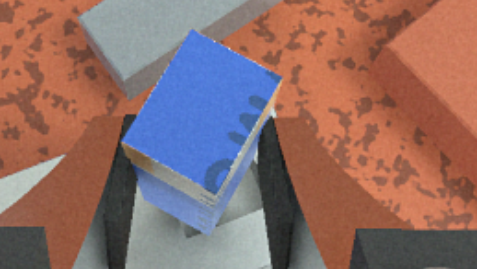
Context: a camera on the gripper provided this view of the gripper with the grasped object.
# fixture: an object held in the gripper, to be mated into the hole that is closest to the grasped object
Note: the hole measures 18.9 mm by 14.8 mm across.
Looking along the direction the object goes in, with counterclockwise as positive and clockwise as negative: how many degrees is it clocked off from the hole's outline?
38.5°
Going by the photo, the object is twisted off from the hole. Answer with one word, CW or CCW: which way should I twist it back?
CW
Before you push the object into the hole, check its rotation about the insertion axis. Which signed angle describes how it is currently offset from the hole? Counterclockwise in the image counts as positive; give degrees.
+38.5°
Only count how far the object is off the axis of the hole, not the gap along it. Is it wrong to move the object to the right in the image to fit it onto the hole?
No
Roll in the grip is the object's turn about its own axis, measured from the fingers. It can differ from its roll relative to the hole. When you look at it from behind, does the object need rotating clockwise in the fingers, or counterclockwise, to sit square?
counterclockwise
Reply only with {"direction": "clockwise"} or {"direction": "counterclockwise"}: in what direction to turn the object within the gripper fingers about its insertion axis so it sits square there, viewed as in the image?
{"direction": "counterclockwise"}
